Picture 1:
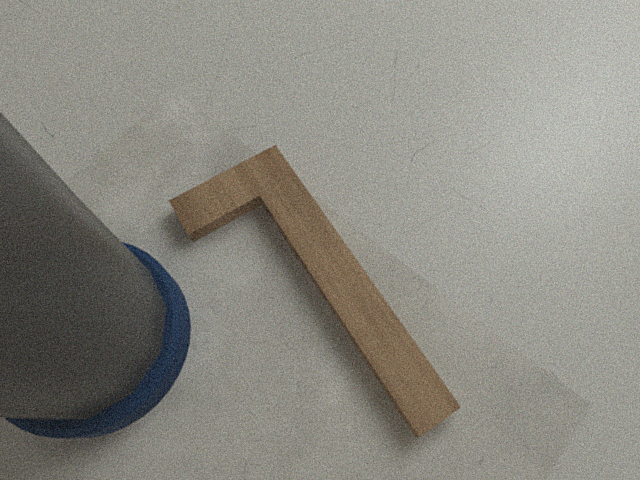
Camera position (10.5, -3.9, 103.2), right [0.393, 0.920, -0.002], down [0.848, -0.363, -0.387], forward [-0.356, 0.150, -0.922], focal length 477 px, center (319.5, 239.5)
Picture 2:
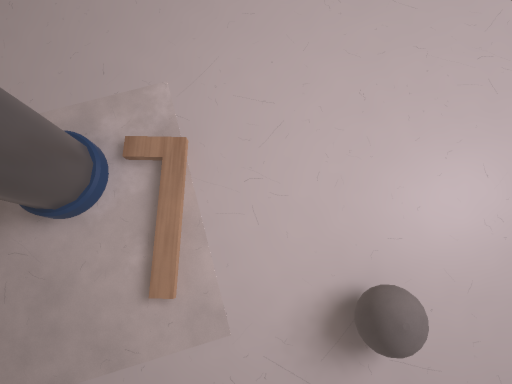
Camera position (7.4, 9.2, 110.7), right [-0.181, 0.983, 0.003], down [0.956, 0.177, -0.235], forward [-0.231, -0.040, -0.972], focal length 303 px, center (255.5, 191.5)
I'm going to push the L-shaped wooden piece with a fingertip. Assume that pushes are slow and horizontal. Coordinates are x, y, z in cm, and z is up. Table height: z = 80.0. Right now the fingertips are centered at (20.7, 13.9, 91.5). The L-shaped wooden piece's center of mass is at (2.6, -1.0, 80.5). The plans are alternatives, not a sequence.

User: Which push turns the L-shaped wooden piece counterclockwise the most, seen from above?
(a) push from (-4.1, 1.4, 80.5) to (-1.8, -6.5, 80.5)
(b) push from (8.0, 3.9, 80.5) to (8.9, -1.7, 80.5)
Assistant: (a)

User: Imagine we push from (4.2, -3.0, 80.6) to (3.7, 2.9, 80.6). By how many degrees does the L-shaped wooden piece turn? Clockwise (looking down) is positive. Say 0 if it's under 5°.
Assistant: -31

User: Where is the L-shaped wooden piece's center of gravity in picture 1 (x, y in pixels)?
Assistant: (311, 260)
